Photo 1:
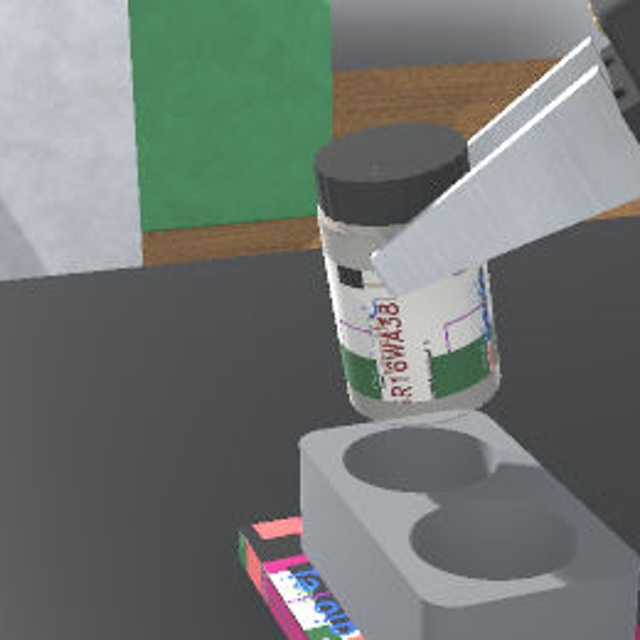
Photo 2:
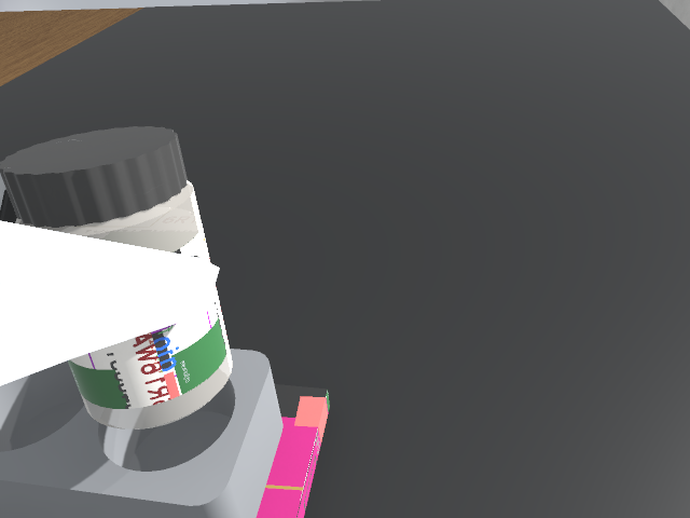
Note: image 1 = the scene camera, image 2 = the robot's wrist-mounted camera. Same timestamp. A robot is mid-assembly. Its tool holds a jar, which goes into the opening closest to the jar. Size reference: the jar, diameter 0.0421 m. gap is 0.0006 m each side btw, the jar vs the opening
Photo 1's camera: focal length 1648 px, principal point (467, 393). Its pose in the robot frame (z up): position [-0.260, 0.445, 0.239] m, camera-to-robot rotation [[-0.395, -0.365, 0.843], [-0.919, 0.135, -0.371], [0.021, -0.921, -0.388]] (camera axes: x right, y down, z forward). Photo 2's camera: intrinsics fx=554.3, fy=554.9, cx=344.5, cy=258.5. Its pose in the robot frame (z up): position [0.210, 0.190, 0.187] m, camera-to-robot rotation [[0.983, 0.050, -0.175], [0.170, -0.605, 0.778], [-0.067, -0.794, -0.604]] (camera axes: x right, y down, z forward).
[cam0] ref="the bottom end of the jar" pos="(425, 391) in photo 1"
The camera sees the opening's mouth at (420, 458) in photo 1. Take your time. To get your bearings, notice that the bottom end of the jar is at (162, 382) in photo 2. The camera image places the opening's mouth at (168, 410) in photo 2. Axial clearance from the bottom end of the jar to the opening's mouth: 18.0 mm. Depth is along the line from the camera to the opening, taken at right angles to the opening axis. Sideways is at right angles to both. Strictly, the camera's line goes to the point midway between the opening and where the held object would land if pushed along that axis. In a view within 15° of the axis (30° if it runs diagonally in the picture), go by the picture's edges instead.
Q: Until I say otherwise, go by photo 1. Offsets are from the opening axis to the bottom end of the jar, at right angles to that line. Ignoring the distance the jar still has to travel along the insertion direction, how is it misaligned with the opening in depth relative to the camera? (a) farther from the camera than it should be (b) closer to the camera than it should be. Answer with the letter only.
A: a
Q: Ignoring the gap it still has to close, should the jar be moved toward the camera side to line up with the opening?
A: Yes
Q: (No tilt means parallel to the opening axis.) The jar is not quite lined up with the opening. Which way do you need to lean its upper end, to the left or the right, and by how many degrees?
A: To the right, 8°
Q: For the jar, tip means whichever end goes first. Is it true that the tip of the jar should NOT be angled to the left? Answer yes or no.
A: no
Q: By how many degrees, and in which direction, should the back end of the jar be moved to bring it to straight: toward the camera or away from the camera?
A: 7°, away from the camera
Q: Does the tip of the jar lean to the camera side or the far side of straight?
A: It leans to the far side, by 7°.
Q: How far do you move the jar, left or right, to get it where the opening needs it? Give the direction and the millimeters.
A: 1.2 mm left
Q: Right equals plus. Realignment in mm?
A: -1.2 mm
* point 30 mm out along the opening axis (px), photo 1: (421, 358)
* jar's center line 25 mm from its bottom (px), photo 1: (413, 310)
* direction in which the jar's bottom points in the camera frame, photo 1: [0.12, 0.86, 0.49]
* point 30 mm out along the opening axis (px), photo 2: (141, 344)
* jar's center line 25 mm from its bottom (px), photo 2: (140, 310)
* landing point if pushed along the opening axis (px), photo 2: (177, 420)
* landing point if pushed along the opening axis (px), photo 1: (425, 450)
